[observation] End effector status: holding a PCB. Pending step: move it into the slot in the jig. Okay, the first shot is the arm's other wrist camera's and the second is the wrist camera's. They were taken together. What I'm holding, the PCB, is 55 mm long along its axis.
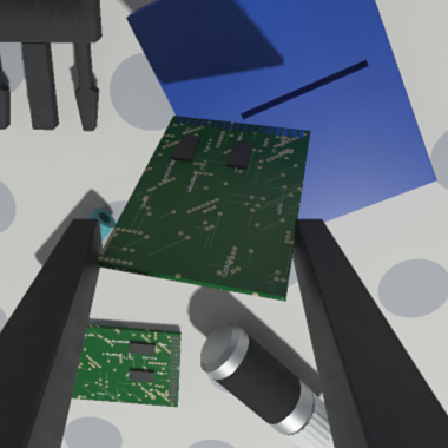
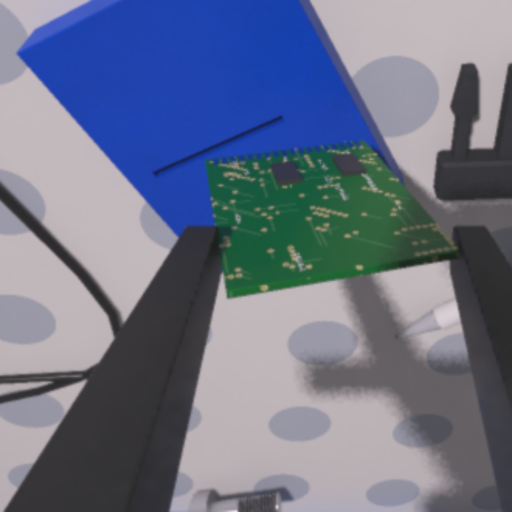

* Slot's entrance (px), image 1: [303, 90]
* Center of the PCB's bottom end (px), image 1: [240, 124]
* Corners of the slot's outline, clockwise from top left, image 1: [240, 113], [366, 59], [368, 66], [243, 119]
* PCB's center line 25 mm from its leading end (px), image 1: [220, 182]
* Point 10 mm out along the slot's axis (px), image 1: [307, 100]
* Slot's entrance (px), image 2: [217, 147]
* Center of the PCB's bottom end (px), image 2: [286, 152]
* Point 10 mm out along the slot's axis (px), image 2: [213, 171]
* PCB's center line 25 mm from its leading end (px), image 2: [308, 195]
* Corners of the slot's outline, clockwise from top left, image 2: [152, 172], [281, 115], [285, 121], [156, 177]
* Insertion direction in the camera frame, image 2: [-0.05, -0.58, 0.82]
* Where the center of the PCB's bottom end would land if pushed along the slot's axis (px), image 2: [287, 124]
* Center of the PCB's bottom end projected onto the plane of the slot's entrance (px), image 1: [239, 111]

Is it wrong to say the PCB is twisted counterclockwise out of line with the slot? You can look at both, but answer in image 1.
Yes

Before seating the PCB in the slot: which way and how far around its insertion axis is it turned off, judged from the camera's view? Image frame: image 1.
clockwise 26°

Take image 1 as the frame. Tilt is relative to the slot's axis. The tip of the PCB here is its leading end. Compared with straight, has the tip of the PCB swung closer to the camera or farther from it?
closer

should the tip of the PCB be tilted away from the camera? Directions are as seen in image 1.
yes

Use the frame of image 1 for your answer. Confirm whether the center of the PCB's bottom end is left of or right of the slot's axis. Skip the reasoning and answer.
Left

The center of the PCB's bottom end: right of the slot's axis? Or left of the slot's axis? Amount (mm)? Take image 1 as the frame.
19 mm left

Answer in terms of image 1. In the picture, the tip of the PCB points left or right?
right

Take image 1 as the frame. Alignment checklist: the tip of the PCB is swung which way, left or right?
right

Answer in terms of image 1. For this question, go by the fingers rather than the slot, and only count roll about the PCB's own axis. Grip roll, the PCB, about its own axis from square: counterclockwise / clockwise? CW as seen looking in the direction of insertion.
Counterclockwise

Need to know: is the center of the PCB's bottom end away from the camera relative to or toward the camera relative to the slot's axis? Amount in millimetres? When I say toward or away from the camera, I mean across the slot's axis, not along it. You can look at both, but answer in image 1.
1 mm away

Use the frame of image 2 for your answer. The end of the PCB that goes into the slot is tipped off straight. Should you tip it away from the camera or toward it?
toward

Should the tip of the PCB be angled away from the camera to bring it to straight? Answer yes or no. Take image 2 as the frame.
no
